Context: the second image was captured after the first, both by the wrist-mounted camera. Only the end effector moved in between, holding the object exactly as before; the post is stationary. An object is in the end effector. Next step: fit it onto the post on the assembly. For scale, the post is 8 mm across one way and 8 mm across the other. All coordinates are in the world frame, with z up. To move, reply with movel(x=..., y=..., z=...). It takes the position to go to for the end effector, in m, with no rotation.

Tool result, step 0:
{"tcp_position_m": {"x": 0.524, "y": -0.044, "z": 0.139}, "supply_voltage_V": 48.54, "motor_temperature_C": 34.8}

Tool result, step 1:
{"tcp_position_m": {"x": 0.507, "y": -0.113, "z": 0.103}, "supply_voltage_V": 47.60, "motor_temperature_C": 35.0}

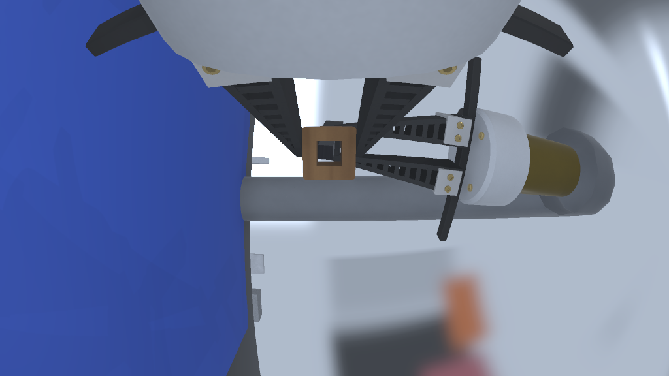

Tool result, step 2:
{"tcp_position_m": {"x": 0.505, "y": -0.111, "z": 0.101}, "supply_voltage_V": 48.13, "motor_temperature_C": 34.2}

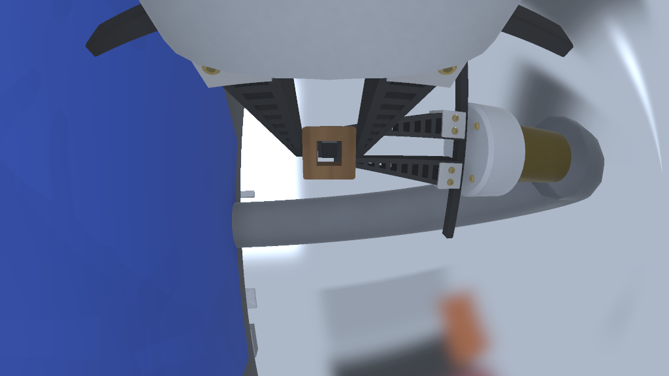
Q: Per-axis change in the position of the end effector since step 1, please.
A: {"x": -0.002, "y": 0.002, "z": -0.002}

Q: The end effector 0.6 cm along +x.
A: movel(x=0.511, y=-0.111, z=0.101)
